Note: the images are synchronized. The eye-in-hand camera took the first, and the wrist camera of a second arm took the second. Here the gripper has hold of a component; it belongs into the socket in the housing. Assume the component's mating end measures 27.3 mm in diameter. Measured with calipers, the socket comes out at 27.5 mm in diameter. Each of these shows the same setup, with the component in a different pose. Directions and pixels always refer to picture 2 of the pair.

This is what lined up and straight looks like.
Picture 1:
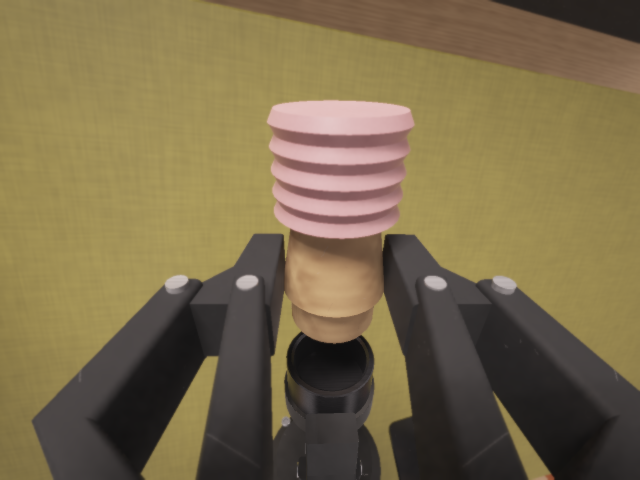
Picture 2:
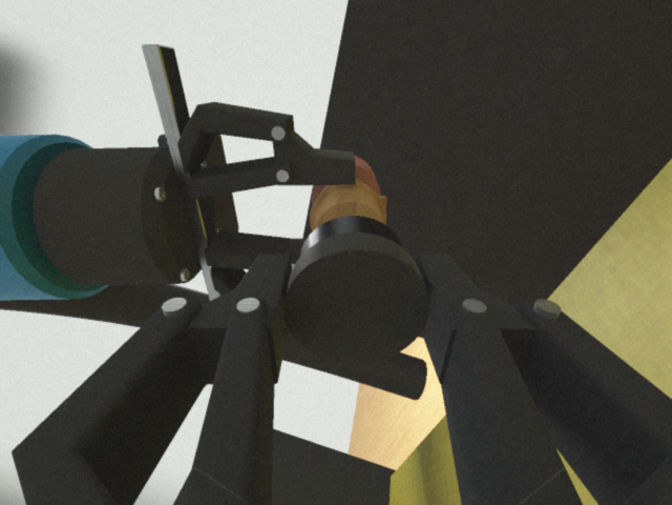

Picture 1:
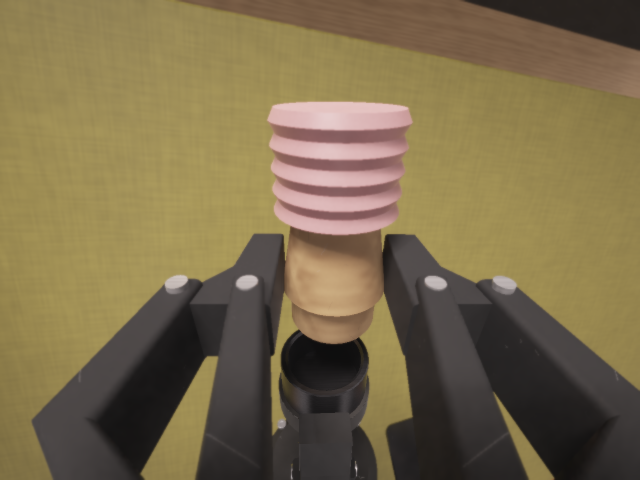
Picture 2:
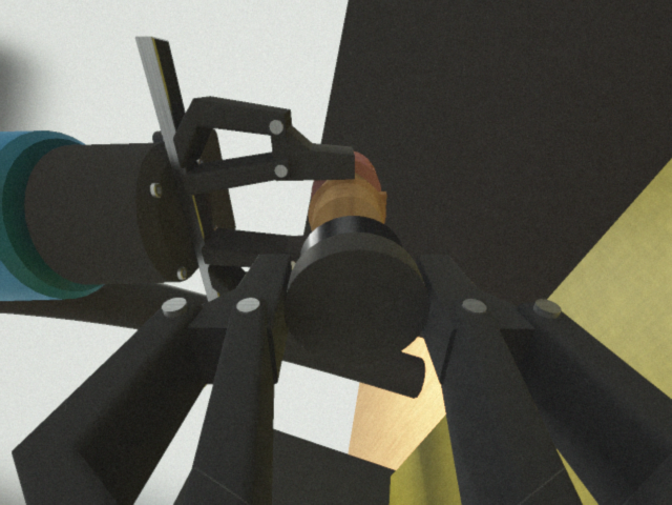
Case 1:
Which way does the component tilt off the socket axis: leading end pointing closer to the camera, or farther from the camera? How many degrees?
0°
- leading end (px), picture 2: (347, 229)
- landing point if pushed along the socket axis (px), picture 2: (349, 258)
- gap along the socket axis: 21.0 mm

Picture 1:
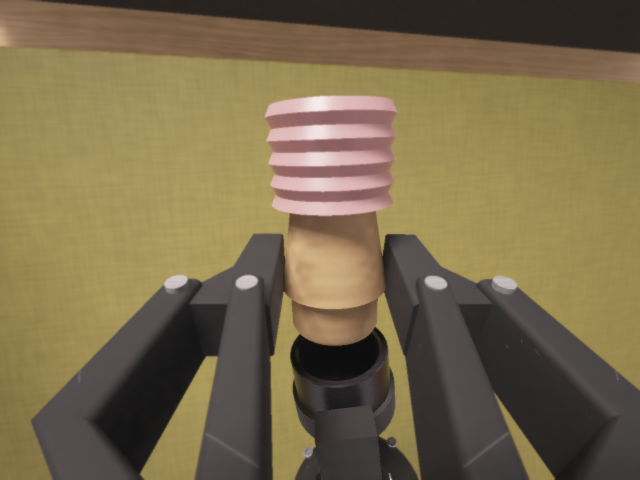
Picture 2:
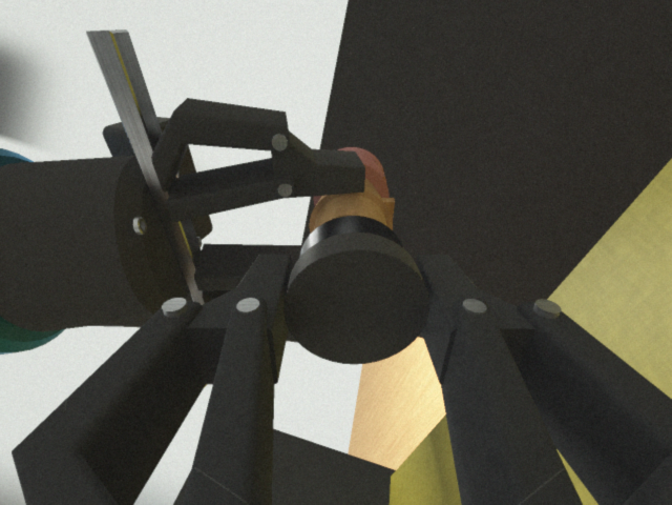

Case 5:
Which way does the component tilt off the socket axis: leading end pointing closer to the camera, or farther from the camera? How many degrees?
5° farther
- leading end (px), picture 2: (350, 247)
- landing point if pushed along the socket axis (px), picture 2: (352, 263)
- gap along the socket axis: 10.9 mm

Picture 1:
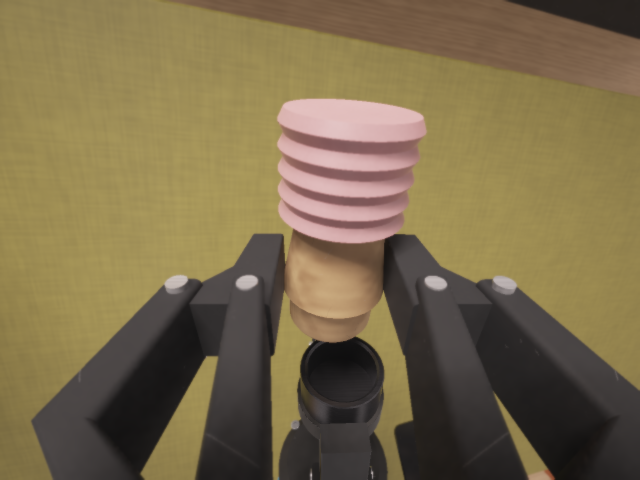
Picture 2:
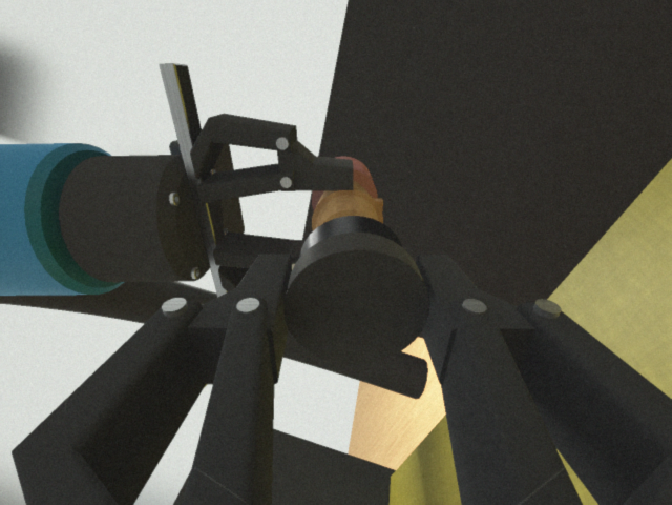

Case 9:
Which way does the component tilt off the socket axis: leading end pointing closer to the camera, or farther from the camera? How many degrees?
3° farther
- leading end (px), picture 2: (349, 239)
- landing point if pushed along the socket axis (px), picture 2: (352, 279)
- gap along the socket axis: 29.4 mm
